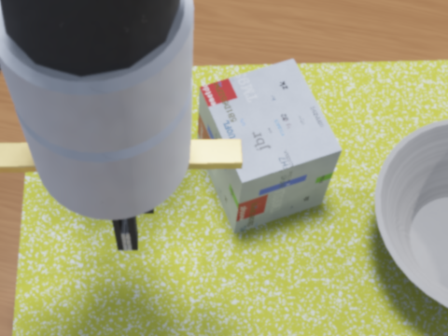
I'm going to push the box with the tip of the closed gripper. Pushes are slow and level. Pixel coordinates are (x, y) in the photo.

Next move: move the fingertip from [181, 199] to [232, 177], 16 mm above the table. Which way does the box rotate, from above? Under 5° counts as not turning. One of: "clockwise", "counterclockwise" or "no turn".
no turn
